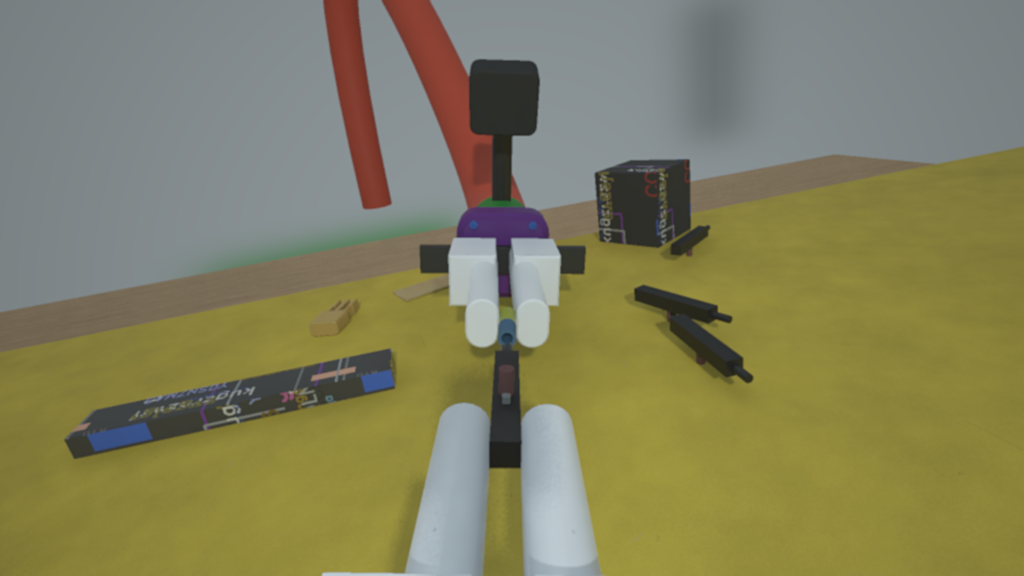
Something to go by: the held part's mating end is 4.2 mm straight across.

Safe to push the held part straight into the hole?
Yes. It's lined up and straight, so slide it straight in.
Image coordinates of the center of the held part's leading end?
(507, 348)
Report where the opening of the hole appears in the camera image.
(507, 338)
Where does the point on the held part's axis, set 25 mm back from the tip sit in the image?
(506, 382)
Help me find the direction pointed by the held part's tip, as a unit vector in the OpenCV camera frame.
[0.00, -0.33, 0.95]
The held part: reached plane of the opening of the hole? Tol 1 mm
No
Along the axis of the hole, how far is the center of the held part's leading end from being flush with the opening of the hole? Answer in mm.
9 mm
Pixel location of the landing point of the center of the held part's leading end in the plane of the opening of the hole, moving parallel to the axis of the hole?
(507, 338)
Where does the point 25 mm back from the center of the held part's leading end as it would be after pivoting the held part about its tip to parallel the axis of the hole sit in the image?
(506, 382)
